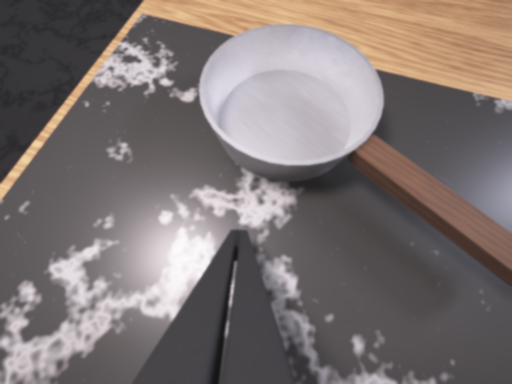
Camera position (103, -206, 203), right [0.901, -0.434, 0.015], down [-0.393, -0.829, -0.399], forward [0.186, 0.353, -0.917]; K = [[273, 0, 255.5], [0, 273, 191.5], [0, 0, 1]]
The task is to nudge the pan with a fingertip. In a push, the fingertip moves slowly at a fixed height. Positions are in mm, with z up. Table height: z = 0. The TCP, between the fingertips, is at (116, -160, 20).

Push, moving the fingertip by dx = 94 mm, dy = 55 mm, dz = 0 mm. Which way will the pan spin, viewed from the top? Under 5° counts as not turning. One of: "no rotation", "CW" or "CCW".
CCW
